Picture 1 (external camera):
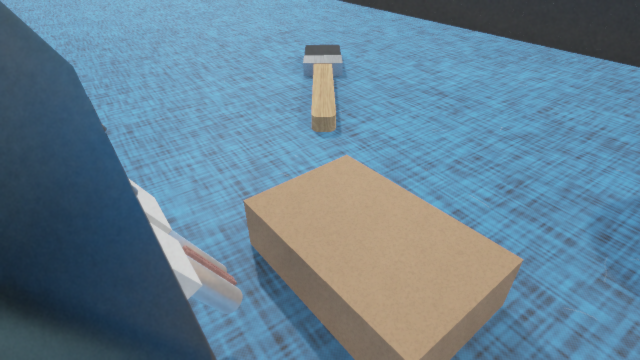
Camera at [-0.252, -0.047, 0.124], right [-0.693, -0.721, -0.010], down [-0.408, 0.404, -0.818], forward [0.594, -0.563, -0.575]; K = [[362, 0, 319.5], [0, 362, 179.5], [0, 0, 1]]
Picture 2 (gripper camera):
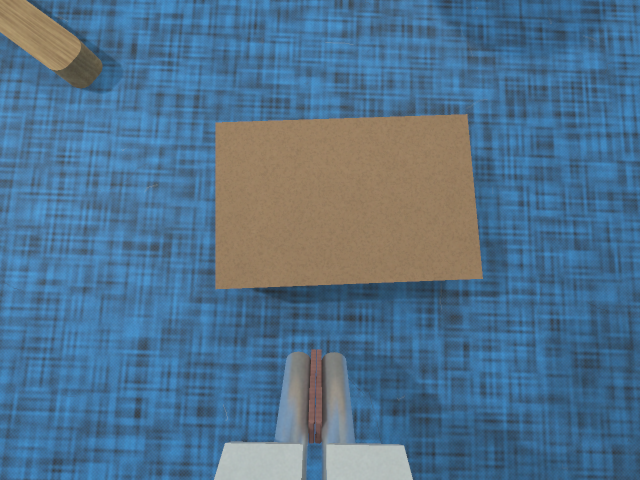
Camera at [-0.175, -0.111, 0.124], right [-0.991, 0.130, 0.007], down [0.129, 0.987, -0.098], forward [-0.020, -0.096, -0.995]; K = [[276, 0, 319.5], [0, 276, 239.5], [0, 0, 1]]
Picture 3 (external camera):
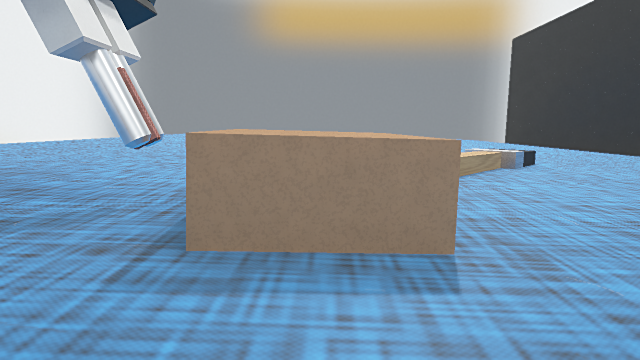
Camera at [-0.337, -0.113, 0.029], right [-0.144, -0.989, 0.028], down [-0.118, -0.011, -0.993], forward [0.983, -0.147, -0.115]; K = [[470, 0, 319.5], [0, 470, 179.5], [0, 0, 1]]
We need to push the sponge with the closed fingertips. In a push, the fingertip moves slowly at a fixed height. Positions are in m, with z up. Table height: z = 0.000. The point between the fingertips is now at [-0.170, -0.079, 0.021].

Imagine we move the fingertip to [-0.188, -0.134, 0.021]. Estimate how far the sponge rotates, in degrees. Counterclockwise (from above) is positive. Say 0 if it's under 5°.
0
